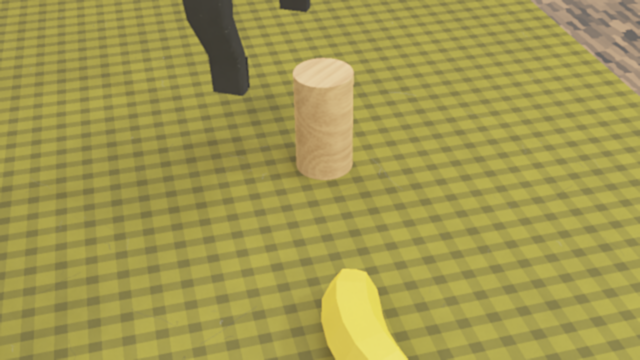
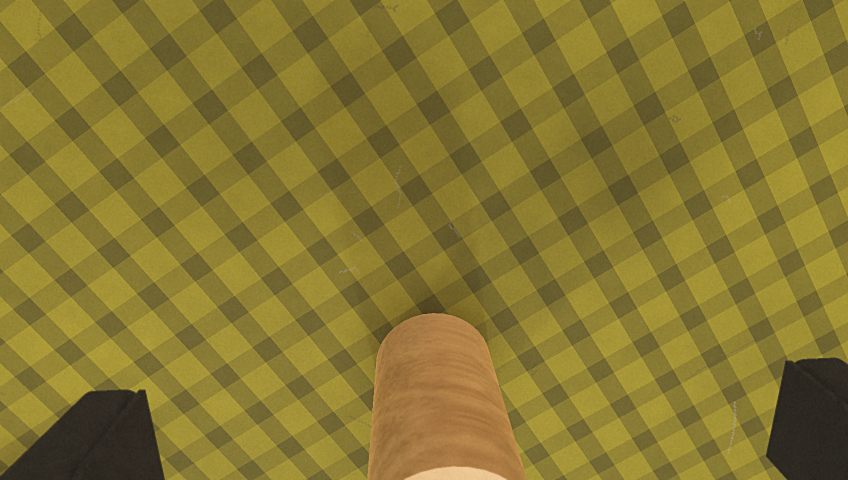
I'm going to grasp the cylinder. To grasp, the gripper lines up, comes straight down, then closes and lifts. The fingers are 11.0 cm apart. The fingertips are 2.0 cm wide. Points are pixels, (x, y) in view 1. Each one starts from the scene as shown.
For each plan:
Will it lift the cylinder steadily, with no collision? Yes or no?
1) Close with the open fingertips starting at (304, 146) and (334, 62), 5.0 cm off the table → Yes
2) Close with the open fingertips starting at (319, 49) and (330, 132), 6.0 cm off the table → Yes
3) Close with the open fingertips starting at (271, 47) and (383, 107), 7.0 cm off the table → Yes
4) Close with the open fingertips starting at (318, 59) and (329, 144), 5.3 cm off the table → Yes
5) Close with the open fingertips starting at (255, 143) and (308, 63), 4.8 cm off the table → No
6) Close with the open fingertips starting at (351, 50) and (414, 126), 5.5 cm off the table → No
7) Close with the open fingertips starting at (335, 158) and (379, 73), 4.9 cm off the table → No
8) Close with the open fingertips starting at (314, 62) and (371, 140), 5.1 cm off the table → Yes
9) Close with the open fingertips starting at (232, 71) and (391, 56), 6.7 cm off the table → No
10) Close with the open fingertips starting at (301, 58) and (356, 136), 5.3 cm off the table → Yes
